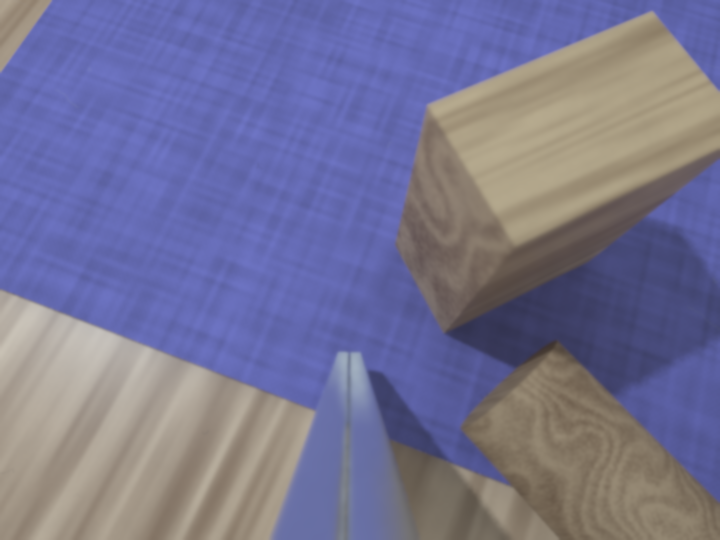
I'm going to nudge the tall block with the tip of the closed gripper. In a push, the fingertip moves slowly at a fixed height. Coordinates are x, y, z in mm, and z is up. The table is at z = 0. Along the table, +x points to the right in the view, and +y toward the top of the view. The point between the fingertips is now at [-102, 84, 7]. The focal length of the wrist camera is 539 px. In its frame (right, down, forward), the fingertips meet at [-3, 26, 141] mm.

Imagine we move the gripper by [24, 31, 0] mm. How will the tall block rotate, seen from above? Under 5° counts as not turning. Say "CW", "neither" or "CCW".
CW

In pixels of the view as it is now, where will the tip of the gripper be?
[435, 259]

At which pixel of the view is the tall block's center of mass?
[528, 202]
